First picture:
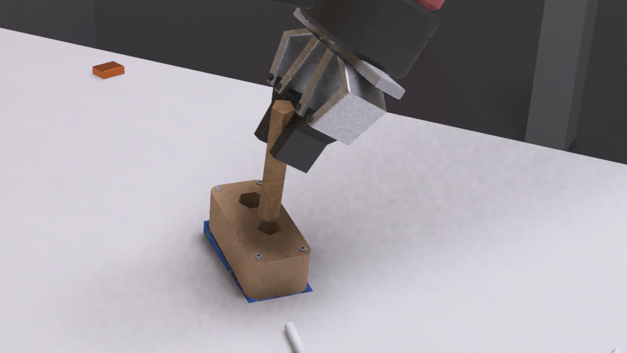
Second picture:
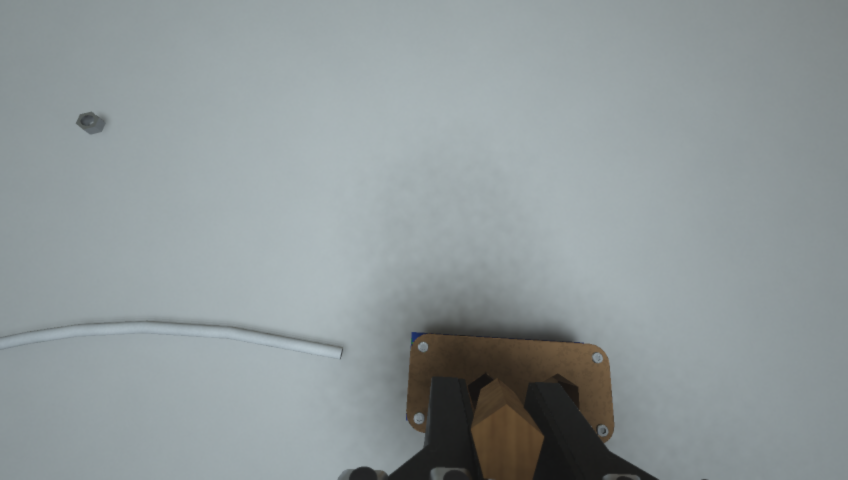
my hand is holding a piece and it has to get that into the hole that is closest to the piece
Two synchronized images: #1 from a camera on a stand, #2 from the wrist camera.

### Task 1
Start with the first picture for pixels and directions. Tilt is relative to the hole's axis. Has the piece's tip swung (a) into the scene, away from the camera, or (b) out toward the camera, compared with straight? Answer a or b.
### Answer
a
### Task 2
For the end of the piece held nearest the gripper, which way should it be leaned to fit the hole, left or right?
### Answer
left
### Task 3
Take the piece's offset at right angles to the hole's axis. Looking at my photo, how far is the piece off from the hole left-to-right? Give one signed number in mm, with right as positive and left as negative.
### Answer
-1 mm
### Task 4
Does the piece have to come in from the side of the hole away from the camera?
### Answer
Yes
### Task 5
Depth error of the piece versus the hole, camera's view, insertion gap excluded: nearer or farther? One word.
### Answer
farther
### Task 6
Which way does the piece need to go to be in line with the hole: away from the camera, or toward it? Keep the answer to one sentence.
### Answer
It needs to go toward the camera.
